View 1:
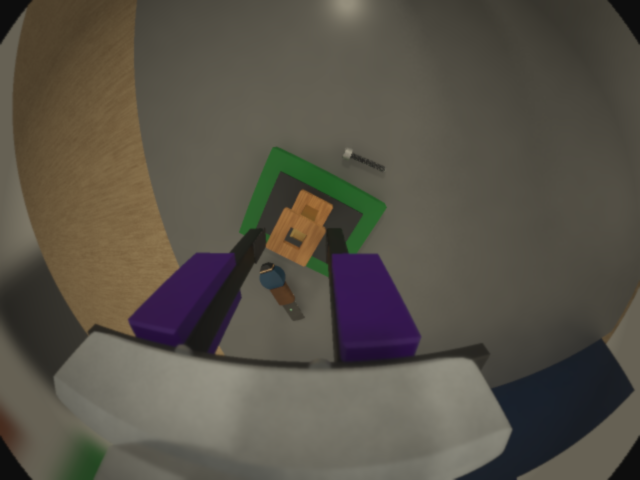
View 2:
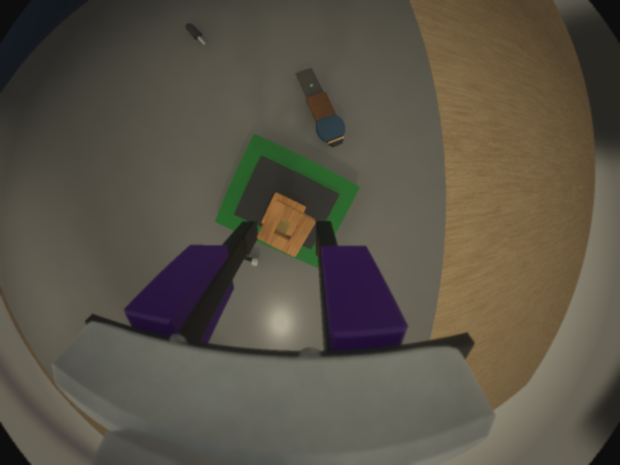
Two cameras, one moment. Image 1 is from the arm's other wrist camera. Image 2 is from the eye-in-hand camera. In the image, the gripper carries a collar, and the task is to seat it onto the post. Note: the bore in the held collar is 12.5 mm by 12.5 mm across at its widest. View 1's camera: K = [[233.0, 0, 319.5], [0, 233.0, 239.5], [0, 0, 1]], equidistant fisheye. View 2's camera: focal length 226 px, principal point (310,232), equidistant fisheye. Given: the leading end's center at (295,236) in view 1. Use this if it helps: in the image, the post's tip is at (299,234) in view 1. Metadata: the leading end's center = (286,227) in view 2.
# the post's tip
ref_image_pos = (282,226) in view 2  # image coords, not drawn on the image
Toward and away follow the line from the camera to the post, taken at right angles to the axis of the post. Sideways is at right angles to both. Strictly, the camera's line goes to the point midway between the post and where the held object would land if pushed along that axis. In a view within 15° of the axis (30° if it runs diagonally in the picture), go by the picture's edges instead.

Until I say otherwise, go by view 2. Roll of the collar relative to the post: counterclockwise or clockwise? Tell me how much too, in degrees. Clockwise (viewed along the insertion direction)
Clockwise, 1.9°

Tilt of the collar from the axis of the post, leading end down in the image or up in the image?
Up

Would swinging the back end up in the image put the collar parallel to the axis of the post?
Yes

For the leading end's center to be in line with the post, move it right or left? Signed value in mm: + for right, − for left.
-2

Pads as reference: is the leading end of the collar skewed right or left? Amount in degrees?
Can't tell exactly from this view: probably between 27.0° left and 9.0° right. I'd look again from closer, or from another side.

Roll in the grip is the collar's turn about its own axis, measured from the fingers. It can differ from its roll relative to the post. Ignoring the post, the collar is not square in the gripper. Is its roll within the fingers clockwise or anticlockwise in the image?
Clockwise

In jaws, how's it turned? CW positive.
+29.1°

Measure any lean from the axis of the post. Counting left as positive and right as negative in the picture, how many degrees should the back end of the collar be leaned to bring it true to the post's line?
-6.0°

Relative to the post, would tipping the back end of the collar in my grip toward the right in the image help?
Yes
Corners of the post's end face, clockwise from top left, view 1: (297,227), (307,232), (302,241), (292,236)
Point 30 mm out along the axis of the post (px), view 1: (290,255)
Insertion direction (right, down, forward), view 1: [0.10, -0.43, 0.89]
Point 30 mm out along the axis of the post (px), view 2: (282,237)
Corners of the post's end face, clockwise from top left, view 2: (280,218), (290,223), (285,233), (275,228)
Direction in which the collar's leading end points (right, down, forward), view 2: [0.00, -0.35, 0.94]
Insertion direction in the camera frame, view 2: [-0.10, -0.26, 0.96]
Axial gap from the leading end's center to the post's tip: 4 mm
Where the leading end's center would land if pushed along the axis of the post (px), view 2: (286,226)
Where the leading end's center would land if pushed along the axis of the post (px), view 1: (296,234)
